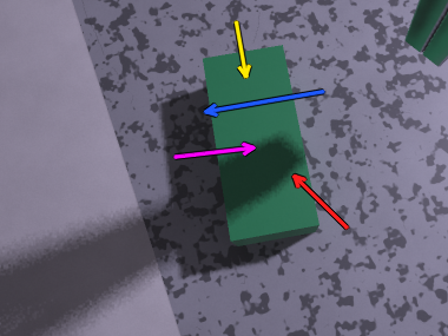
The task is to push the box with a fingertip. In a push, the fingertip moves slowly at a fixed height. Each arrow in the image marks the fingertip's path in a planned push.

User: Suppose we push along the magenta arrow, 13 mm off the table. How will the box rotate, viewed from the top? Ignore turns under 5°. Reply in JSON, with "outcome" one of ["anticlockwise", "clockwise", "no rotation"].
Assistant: {"outcome": "no rotation"}
